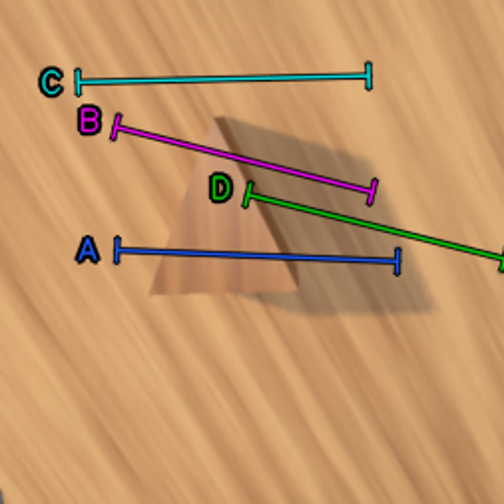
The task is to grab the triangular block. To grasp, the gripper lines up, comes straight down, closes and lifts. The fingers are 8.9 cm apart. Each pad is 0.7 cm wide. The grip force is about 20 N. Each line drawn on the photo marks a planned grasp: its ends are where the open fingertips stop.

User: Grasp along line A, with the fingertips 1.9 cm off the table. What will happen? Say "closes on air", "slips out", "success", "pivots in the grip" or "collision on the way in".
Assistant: success
